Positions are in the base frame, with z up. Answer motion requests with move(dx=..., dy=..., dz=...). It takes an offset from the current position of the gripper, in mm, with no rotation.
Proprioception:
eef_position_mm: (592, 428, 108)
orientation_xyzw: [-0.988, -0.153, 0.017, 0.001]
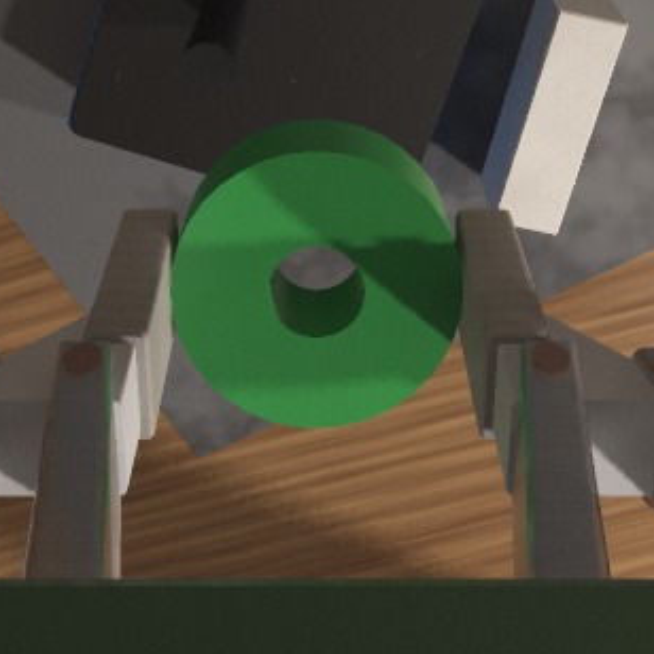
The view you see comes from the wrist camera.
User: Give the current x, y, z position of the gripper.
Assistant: (592, 428, 108)
